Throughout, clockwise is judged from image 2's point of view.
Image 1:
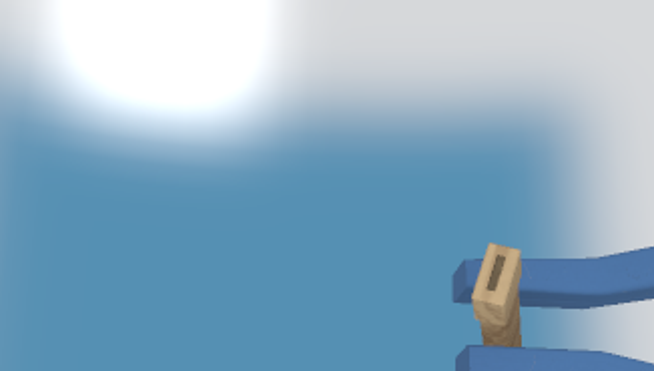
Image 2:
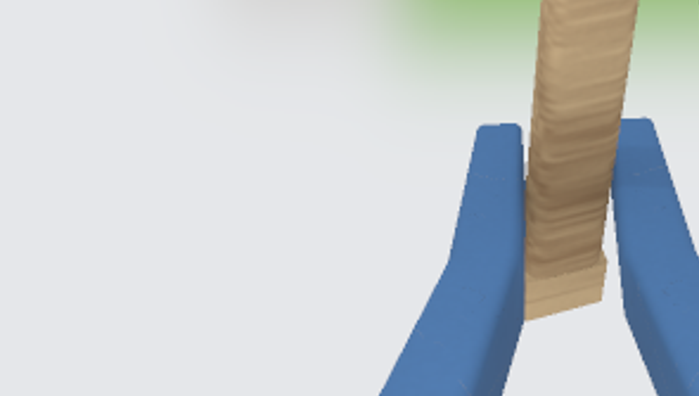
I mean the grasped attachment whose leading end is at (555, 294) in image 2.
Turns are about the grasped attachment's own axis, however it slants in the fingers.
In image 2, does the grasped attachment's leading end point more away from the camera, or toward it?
Away

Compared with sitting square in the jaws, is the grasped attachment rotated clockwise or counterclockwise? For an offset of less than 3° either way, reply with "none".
Counterclockwise

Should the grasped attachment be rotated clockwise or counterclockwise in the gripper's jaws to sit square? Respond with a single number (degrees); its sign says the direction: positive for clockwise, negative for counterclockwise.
18.1
